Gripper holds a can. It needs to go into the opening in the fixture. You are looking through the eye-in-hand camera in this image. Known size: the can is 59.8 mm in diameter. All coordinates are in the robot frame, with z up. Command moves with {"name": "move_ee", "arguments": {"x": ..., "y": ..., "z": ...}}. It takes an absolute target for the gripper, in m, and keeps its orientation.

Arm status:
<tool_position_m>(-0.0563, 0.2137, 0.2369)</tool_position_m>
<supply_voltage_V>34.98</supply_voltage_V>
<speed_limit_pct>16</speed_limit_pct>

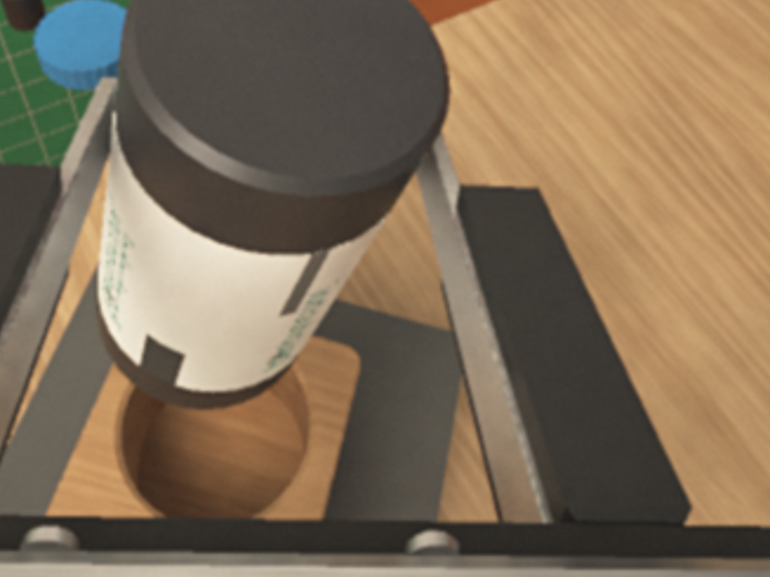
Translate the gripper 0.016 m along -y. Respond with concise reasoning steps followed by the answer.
Now at (-0.0563, 0.2137, 0.2369)
Move by (0.0000, -0.0160, 0.0000)
x: -0.0563 + 0.0000 = -0.0563
y: 0.2137 - 0.0160 = 0.1977
z: 0.2369 + 0.0000 = 0.2369
=> {"name": "move_ee", "arguments": {"x": -0.0563, "y": 0.1977, "z": 0.2369}}
